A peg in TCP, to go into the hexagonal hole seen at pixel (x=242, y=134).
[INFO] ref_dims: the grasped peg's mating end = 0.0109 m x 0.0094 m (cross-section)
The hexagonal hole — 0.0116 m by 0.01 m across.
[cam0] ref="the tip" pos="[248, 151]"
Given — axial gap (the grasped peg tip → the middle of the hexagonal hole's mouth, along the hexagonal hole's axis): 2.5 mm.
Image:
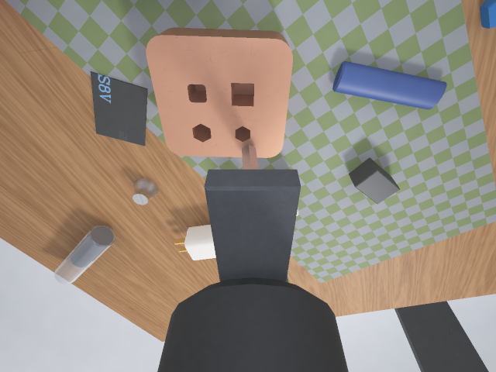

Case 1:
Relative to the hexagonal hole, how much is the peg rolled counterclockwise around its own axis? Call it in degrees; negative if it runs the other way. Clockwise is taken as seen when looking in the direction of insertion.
2
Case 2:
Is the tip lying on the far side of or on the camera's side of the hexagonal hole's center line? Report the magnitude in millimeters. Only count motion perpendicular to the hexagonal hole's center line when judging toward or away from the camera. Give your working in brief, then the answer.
Tip at [248, 151], hexagonal hole at [242, 134]
Gap along the axis ≈ 2.5 mm
Pushed straight in, it lands at [248, 149]
Its miss has a component of 14.9 px away from the camera
Scale that way ≈ 1.32 px/mm
Offset = 14.9 / 1.32 = 11.3 mm
Answer: far side, 11.3 mm
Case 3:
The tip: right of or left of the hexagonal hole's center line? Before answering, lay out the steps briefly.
Tip at [248, 151], hexagonal hole at [242, 134]
Gap along the axis ≈ 2.5 mm
Pushed straight in, it lands at [248, 149]
Its miss has a component of 6.8 px right
Scale that way ≈ 1.49 px/mm
Offset = 6.8 / 1.49 = 4.6 mm
Answer: right
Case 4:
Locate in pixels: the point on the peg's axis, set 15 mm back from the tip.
[250, 164]
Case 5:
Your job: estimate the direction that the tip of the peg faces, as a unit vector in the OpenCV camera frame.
[-0.07, -0.67, 0.74]
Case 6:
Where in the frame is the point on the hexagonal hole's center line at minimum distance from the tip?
[242, 136]
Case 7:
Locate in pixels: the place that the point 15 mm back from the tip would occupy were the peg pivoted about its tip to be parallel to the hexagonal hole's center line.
[248, 163]
